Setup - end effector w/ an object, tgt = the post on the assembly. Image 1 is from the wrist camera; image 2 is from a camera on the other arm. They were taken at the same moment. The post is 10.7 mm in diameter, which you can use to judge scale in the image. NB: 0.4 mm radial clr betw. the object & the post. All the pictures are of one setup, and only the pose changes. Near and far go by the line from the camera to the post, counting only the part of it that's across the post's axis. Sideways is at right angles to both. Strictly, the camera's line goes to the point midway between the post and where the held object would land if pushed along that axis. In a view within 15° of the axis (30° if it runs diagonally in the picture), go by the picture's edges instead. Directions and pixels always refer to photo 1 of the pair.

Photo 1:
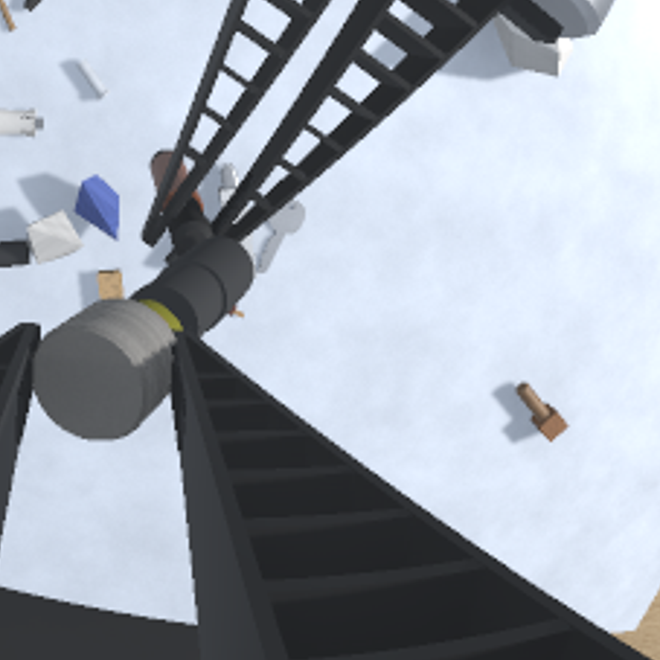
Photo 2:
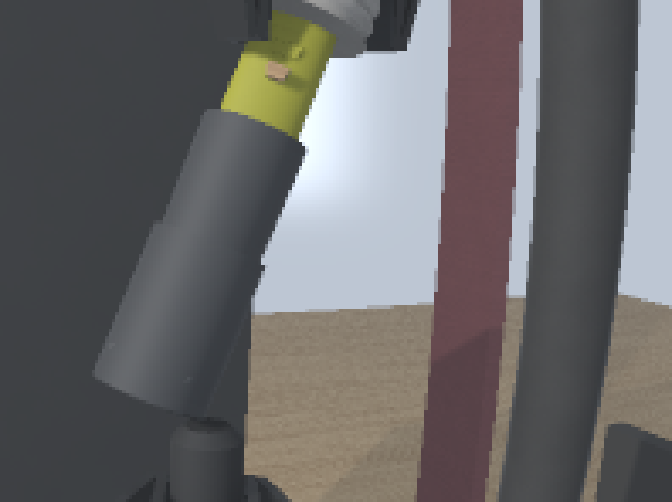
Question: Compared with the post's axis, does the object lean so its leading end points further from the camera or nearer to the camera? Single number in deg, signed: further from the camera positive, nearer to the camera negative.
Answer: 10

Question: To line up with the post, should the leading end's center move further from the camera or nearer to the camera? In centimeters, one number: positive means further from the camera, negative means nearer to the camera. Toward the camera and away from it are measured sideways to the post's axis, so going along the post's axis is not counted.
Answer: -0.79

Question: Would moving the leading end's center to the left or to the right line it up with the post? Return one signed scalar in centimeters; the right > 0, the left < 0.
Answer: -0.39
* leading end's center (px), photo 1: [220, 269]
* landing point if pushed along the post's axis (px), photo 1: [219, 265]

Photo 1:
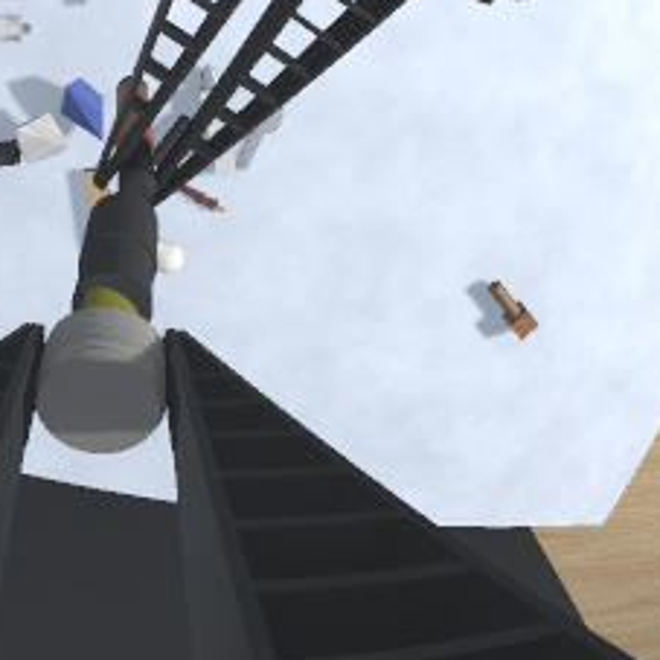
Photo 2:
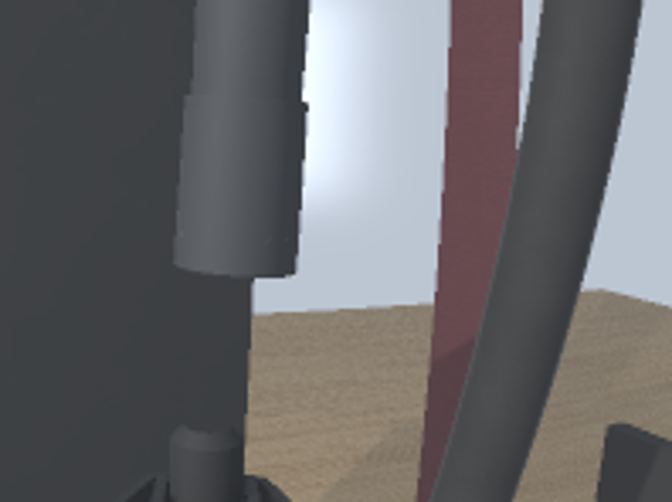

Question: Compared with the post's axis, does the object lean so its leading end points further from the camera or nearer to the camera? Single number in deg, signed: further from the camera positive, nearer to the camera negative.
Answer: 0

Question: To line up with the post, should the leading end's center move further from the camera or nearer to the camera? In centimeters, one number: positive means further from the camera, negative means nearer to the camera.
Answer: 0.03

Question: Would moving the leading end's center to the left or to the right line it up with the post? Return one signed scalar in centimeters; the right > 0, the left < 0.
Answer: 0.38
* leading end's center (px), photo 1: [123, 223]
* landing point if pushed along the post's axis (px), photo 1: [123, 190]

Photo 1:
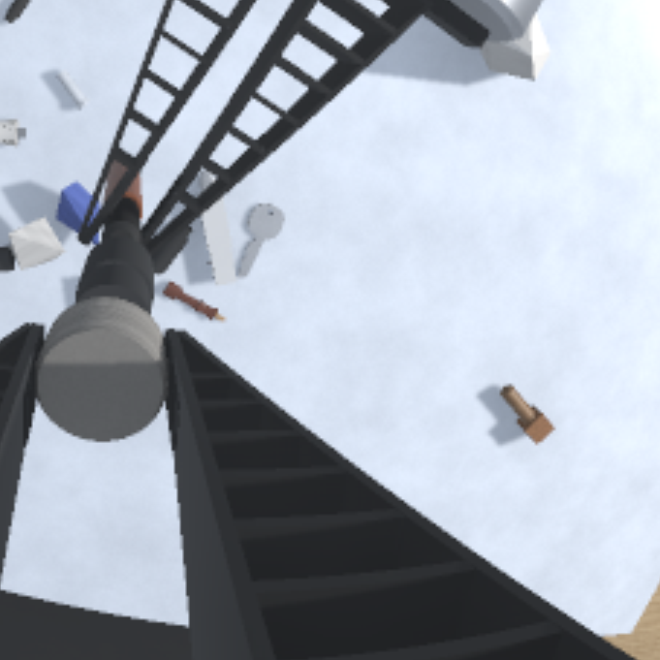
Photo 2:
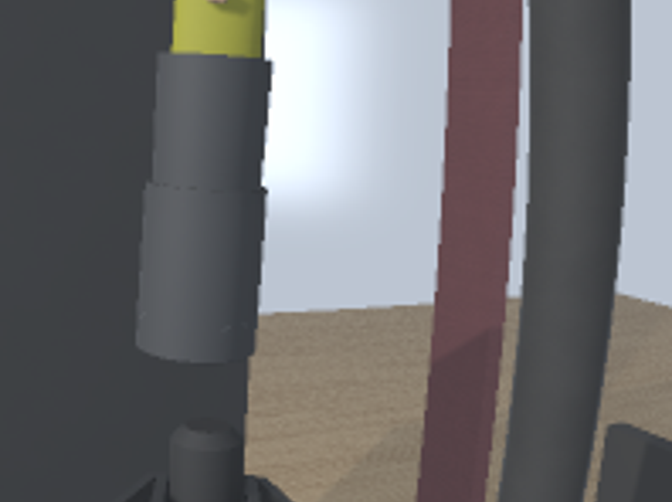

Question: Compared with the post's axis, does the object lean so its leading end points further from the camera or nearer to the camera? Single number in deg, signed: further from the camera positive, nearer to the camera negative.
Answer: 2

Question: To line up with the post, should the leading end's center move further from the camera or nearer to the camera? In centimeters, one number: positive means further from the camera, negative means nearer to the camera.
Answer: -0.45

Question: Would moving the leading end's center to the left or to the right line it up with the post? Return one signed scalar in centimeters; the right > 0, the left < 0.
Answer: 0.03
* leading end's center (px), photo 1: [119, 269]
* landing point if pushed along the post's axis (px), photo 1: [119, 257]

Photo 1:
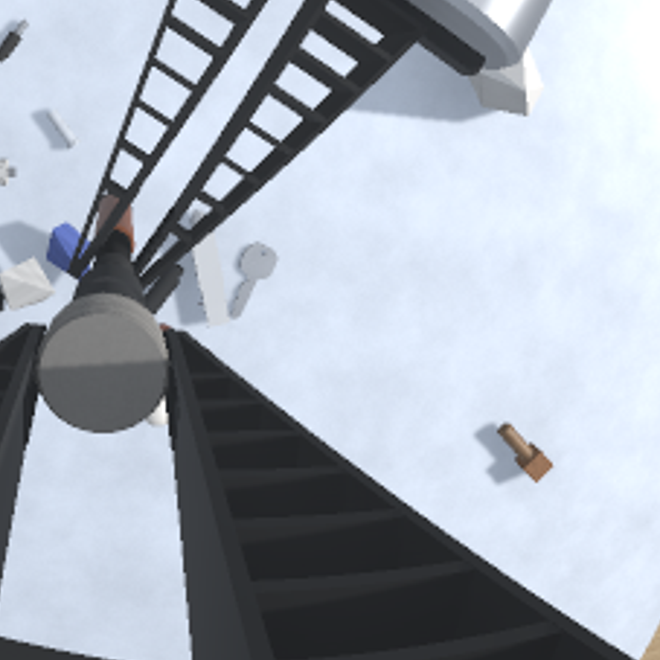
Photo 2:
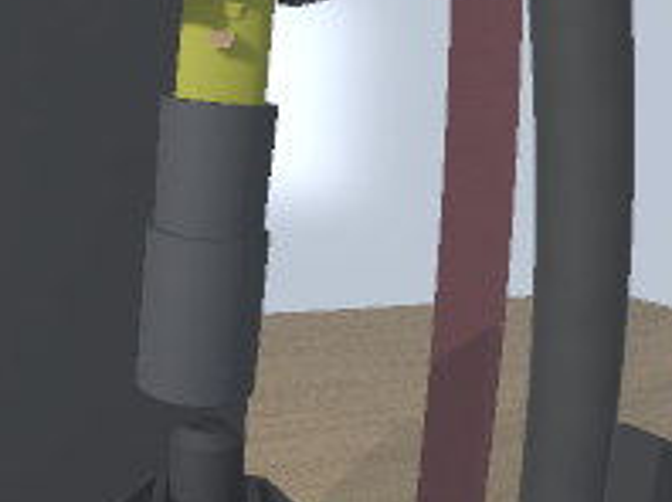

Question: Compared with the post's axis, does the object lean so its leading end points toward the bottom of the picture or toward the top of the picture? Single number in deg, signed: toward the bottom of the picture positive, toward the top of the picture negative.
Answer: 6

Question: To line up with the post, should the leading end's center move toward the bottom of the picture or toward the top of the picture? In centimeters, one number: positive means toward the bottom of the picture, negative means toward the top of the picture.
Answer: -0.50

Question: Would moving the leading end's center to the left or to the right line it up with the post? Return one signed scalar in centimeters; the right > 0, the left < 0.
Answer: 0.09
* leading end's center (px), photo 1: [109, 296]
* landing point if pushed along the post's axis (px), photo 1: [109, 292]

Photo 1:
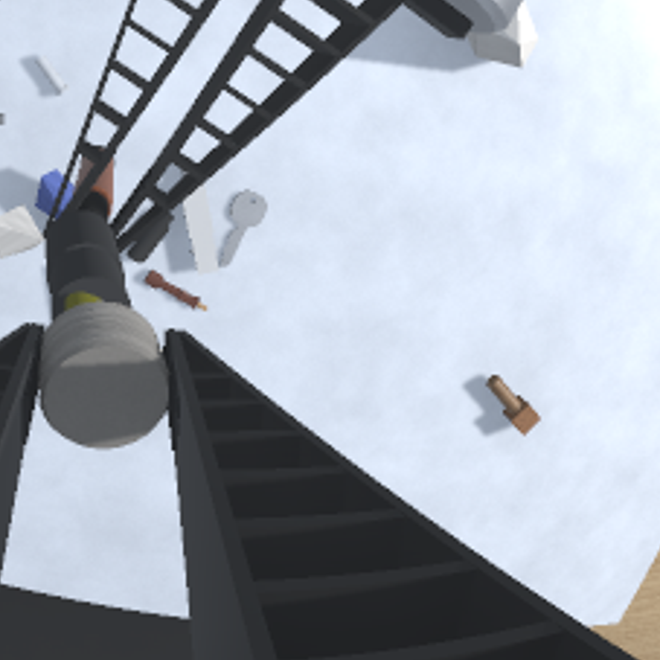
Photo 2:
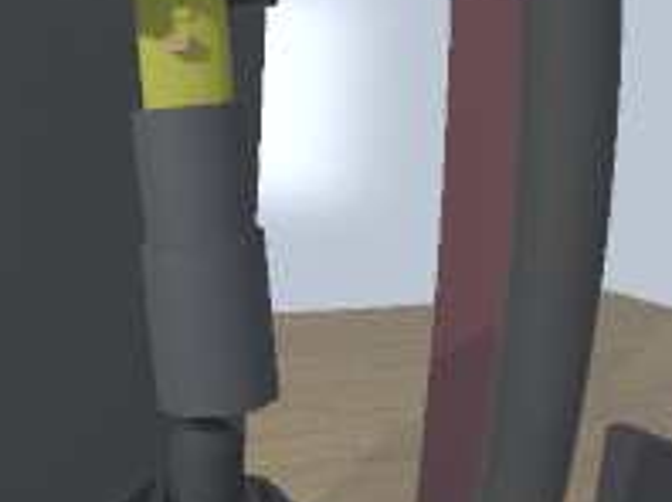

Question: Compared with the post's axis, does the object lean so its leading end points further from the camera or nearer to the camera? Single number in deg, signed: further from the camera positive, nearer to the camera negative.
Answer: -3

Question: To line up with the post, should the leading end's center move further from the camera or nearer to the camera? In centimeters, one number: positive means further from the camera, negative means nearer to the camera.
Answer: 0.02

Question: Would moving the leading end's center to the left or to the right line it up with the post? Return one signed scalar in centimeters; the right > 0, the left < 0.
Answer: 0.16
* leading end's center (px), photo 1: [79, 242]
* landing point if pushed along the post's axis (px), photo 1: [80, 238]
